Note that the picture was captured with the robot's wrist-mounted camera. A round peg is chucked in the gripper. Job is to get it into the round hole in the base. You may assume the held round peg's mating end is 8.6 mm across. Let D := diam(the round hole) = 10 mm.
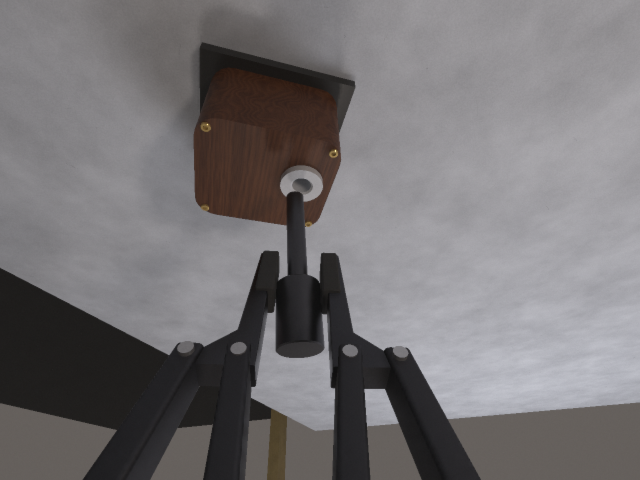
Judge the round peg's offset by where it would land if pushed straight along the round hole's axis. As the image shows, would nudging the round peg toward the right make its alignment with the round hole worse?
No

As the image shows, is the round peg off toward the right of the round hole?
No

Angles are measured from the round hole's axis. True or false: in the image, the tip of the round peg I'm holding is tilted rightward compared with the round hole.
False

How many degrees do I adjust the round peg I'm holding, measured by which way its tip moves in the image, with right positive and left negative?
3°

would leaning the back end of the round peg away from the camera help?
no

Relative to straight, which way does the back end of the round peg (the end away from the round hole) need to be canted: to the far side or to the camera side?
Camera side

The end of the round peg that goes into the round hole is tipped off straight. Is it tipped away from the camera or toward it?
toward

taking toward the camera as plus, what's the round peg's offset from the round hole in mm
+2.2 mm

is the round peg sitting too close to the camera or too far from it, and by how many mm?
too close to the camera, 2.2 mm

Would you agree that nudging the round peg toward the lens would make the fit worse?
Yes
